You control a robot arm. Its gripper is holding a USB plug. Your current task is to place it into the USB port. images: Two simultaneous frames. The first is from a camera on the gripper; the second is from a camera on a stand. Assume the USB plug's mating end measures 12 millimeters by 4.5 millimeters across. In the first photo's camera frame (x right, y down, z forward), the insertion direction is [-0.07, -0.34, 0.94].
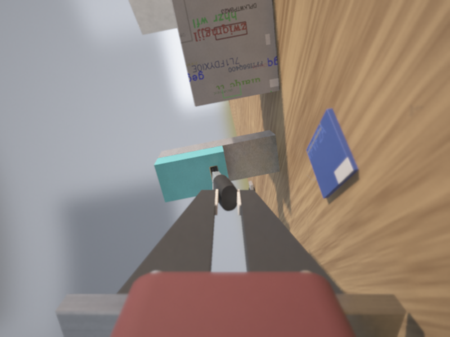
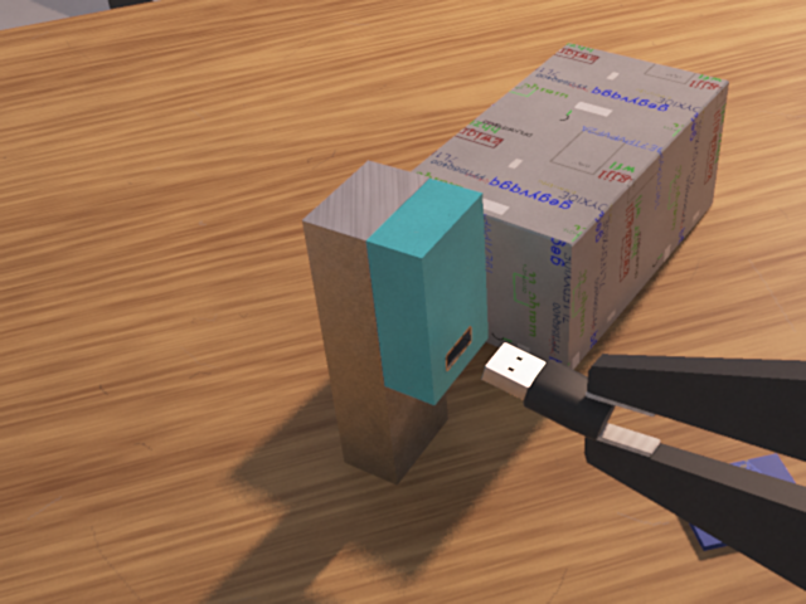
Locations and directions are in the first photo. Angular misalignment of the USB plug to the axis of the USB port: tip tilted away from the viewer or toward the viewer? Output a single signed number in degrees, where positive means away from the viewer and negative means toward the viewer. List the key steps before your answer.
Tip at [215, 180]
30 mm back along its center line: [228, 197]
If it were straight, that would be at [217, 201]
The difference has a component of 2.5 px toward the viewer
At about 1.67 px/mm, that's 2.5 / 1.67 = 1.5 mm
Its back end leans asin(1.5 / 30) = 3° that way, so its tip points away from the viewer
=> +3
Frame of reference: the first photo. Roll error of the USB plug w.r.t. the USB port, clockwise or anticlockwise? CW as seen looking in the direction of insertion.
clockwise
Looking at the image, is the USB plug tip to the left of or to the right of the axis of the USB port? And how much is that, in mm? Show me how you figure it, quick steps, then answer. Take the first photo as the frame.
Tip at [215, 180], USB port at [215, 174]
Gap along the axis ≈ 9.8 mm
Pushed straight in, it lands at [215, 174]
Its miss has a component of 0.1 px to the right
Scale that way ≈ 1.46 px/mm
Offset = 0.1 / 1.46 = 0.1 mm
=> right, 0.1 mm
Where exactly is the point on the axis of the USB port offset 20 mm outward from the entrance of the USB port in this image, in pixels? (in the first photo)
[216, 186]
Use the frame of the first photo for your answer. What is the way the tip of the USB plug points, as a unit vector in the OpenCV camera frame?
[-0.27, -0.26, 0.93]
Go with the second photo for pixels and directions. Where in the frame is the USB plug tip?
[492, 360]
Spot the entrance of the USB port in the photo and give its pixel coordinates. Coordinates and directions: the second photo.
[458, 348]
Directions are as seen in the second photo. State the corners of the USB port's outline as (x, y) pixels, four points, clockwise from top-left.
[470, 327], [470, 340], [447, 369], [446, 356]
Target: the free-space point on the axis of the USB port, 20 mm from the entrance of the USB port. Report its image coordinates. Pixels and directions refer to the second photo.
[529, 373]
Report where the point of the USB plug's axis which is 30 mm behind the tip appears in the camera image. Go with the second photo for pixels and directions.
[602, 414]
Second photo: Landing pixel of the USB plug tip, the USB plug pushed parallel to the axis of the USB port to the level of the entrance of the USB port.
[458, 348]
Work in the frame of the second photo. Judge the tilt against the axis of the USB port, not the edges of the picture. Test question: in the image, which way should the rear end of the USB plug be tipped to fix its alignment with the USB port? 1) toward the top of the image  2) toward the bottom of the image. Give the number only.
1
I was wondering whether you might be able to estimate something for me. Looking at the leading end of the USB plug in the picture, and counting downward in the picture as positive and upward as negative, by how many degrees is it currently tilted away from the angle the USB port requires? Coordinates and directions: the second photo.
-7°
